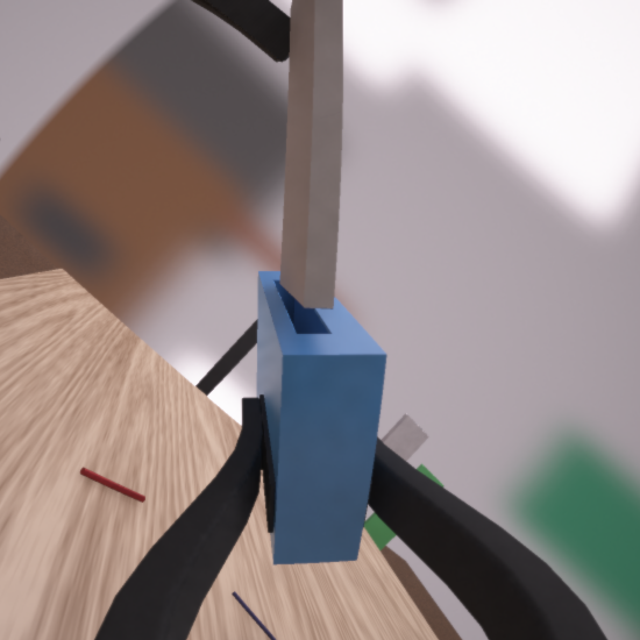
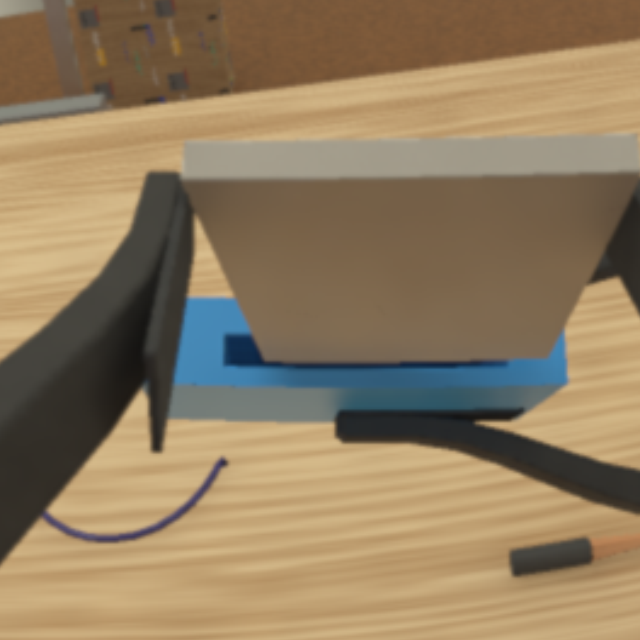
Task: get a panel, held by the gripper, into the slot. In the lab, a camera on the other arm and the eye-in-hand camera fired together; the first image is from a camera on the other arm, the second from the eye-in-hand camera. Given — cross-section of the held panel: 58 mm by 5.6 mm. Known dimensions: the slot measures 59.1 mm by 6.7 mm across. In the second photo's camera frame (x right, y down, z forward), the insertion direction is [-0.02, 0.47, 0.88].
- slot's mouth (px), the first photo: (296, 300)
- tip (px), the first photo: (300, 293)
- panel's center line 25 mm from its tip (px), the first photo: (305, 190)
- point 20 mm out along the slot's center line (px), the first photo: (297, 223)
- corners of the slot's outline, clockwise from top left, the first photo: (274, 280), (295, 280), (330, 333), (297, 333)
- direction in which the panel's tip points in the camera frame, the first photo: [-0.05, 0.98, 0.20]
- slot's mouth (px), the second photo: (367, 352)
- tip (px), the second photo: (406, 348)
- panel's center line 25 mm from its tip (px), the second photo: (408, 312)
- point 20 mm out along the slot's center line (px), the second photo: (377, 329)
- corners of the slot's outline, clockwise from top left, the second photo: (225, 334), (506, 335), (508, 366), (224, 365)
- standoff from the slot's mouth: 4 mm
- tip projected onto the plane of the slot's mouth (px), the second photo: (404, 352)
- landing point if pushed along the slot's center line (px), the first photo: (299, 307)

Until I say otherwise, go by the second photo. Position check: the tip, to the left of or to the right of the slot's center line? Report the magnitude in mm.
8 mm right

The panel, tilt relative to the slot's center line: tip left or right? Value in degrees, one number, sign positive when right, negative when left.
+6

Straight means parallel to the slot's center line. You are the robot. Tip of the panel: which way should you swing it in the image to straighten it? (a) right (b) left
b

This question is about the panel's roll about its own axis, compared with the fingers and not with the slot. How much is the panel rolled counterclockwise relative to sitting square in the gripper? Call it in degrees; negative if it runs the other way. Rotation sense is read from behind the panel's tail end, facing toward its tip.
-1

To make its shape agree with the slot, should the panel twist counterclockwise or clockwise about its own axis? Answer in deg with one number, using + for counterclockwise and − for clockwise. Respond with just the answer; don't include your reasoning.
+1

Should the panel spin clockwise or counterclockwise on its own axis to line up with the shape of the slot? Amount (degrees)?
1 deg counterclockwise

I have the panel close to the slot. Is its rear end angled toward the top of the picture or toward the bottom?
Top

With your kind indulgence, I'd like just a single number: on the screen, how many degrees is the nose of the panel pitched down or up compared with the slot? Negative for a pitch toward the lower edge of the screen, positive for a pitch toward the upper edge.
-3°

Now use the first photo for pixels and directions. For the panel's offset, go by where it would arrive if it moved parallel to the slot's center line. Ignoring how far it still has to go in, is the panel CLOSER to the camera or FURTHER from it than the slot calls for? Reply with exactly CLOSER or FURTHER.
CLOSER
